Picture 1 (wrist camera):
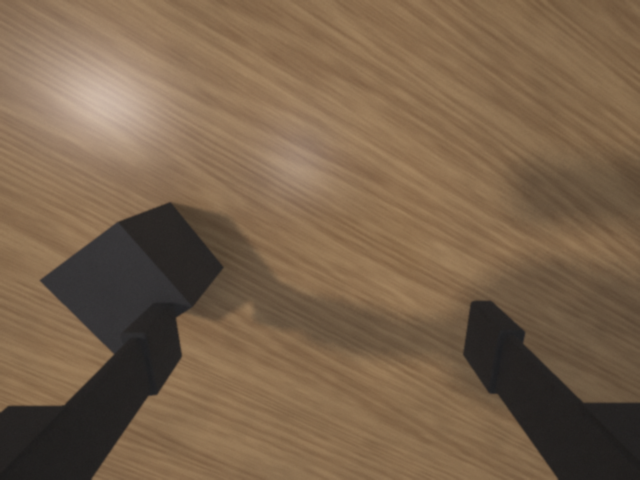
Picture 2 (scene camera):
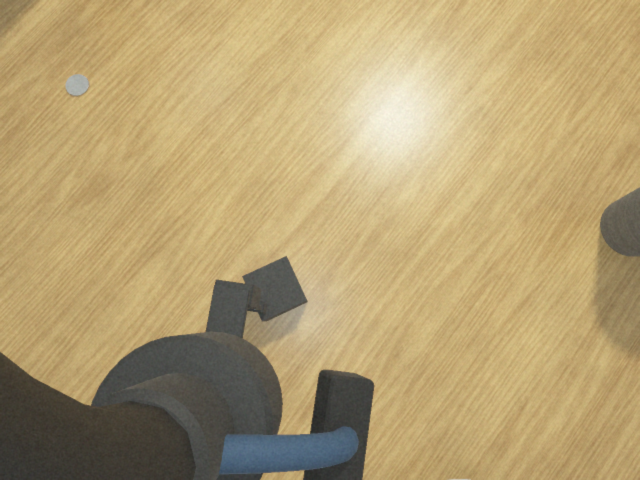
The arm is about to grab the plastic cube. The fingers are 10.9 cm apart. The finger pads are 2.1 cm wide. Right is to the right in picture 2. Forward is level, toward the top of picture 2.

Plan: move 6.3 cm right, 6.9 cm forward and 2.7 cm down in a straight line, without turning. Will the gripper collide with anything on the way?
Yes
